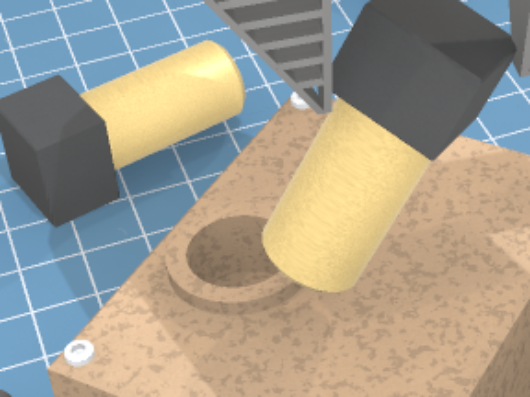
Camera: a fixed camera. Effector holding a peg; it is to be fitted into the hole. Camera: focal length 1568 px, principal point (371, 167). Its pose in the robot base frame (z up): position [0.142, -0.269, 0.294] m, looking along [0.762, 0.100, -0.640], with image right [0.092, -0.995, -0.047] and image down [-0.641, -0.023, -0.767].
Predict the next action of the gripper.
Swing the peg's back end 30° left and 3° towards the camera, pivoting on its lower end. Shift the peg 0.0154 m left and 0.0152 m away from the camera. Then slide it straight in.
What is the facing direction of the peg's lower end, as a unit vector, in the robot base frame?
[-0.15, 0.48, -0.87]
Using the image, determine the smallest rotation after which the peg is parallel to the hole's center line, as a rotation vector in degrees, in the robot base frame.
[-29, -9, 0]
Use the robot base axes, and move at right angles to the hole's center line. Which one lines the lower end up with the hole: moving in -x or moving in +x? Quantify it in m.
+x, 0.0115 m
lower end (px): (306, 260)
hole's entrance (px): (239, 250)
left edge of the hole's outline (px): (186, 256)
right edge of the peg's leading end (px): (346, 272)
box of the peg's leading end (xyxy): [266, 230, 346, 292]
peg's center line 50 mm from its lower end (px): (407, 90)
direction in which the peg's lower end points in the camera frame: [-0.45, 0.75, 0.49]
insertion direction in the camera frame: [0.05, 0.77, 0.64]
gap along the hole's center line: 0.0082 m
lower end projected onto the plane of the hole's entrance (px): (309, 286)
